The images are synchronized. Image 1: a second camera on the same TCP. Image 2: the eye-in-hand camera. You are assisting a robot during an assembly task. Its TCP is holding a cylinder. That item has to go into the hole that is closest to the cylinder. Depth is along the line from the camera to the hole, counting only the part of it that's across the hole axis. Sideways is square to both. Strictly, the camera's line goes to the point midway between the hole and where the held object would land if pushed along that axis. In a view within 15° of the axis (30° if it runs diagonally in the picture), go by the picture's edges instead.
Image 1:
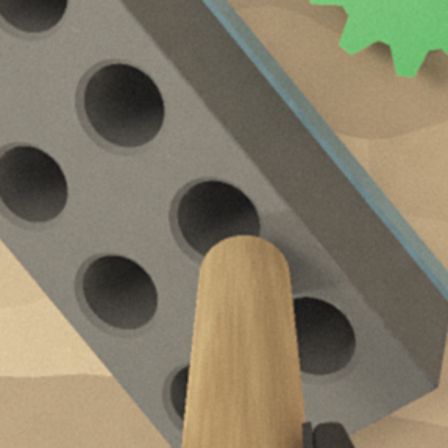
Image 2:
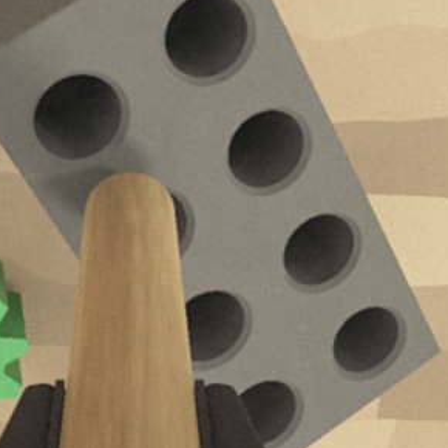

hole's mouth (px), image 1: (216,224)
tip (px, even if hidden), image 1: (244,274)
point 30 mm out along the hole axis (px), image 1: (160,295)
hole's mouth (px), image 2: (149,231)
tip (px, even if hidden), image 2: (129,211)
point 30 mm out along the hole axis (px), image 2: (201,311)
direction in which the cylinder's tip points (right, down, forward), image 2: [0.00, -0.24, 0.97]
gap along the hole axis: 5.8 mm
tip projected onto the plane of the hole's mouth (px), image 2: (121,198)
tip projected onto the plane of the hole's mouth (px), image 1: (252,261)
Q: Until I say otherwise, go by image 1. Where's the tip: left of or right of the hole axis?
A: right
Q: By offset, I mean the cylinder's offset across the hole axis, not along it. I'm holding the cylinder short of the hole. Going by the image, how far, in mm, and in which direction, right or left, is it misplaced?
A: 10.6 mm, right
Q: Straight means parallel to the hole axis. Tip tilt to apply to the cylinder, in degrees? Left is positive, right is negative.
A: -14°
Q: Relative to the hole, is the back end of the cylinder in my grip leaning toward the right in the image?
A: Yes
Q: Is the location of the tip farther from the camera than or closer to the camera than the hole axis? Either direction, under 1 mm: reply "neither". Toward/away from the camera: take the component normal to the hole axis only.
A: farther
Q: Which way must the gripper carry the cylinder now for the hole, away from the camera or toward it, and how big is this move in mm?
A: Toward the camera, 2.0 mm.
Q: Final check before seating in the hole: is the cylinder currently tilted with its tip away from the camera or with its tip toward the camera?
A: It is tilted with its tip 11° away from the camera.
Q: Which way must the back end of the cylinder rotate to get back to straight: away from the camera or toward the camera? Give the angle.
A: Away from the camera, 11°
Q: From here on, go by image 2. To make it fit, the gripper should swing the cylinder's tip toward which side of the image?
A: Left
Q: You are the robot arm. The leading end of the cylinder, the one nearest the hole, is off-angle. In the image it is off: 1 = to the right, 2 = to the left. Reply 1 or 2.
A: 1
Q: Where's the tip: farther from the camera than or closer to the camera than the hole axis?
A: closer
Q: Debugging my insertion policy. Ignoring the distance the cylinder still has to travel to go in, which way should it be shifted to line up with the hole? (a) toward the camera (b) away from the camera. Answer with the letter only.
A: b
